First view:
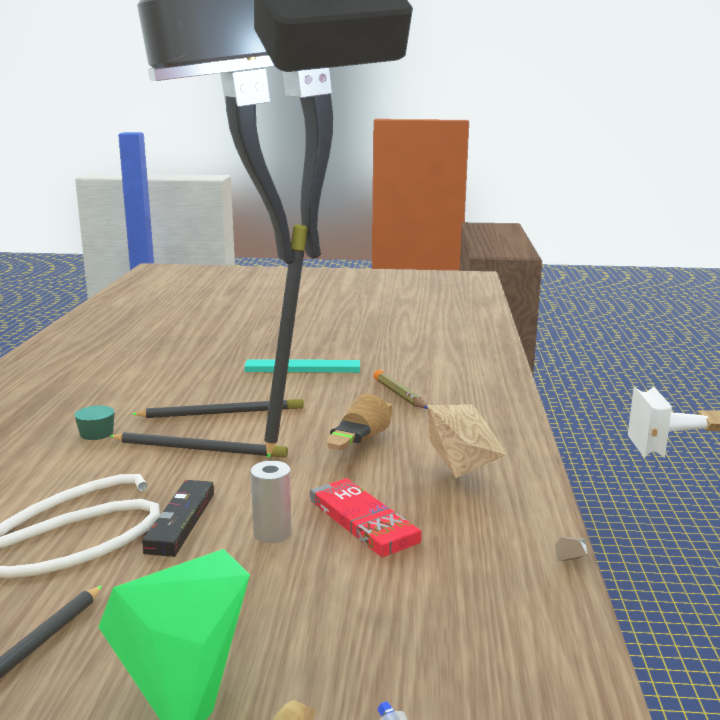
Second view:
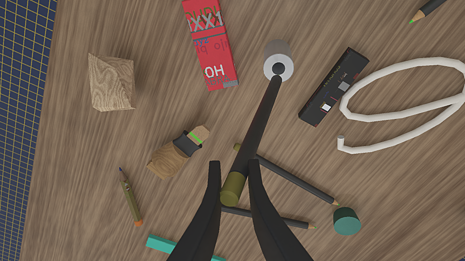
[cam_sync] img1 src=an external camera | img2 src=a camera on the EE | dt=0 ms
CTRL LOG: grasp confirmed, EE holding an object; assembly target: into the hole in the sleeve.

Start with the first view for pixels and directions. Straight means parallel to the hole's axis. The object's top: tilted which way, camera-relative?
Away from the camera.
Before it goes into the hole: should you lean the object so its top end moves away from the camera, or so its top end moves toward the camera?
toward
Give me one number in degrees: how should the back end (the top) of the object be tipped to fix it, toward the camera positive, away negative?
+3°
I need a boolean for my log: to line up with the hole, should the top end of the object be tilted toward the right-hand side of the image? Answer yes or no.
no
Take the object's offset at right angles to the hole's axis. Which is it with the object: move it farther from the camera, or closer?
Move it closer to the camera, 2.7 mm.
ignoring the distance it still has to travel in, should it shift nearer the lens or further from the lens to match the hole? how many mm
nearer the lens, 2.7 mm
